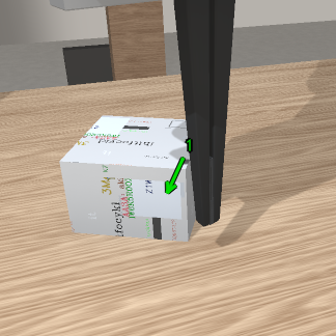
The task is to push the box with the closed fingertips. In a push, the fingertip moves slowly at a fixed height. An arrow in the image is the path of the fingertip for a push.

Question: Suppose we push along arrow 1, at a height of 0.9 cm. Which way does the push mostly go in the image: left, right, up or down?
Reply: down

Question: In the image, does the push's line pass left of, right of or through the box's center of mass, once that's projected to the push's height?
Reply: Right of it

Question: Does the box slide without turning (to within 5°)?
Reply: No
